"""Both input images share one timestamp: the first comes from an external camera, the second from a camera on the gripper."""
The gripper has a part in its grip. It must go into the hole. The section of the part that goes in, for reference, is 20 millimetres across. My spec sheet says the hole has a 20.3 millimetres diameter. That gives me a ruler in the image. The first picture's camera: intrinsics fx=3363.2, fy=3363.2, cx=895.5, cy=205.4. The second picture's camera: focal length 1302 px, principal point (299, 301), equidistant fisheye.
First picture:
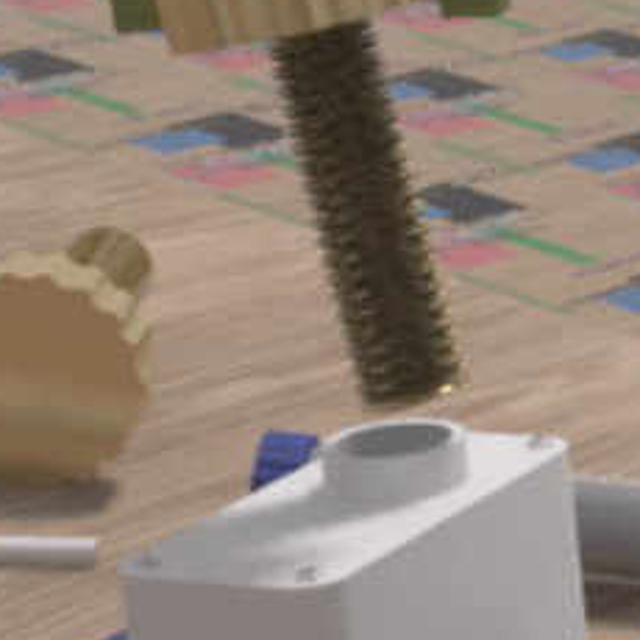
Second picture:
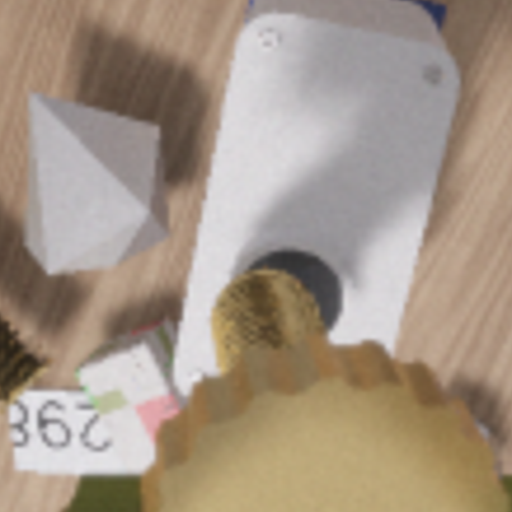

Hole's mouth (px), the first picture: (392, 439)
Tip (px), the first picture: (415, 396)
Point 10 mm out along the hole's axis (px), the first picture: (385, 382)
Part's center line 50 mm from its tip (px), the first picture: (339, 107)
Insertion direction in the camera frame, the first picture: [0.08, 0.97, 0.21]
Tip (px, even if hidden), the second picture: (262, 317)
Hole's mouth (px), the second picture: (289, 299)
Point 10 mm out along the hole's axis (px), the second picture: (288, 319)
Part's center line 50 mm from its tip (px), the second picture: (299, 442)
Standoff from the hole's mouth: 0.73 cm
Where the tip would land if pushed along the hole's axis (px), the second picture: (264, 302)
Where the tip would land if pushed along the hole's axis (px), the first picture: (420, 438)
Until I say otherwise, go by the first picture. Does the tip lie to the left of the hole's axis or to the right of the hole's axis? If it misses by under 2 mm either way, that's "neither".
Right
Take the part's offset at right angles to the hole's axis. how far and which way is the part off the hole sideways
4.6 mm right
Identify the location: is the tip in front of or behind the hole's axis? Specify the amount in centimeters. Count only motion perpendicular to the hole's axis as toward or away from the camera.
In front, 0.13 cm
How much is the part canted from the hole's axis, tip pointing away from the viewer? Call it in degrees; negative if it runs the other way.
-3
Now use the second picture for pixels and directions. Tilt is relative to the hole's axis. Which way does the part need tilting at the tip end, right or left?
Right
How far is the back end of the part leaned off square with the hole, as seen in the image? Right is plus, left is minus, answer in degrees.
9°
